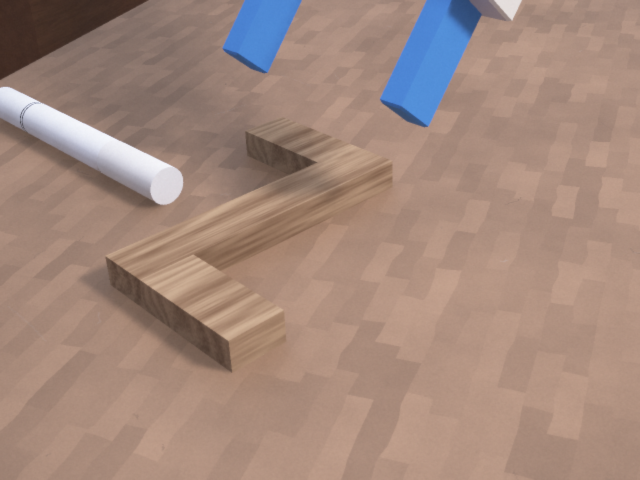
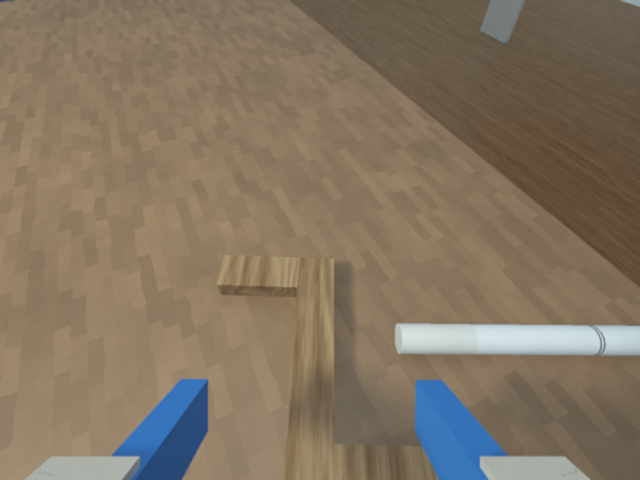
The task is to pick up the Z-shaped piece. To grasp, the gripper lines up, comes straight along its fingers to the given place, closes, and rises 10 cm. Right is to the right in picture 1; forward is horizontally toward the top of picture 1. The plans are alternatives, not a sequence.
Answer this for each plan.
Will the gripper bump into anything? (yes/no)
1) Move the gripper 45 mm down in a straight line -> yes
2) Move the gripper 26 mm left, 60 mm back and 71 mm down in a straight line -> yes
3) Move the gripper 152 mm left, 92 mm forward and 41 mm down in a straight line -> yes
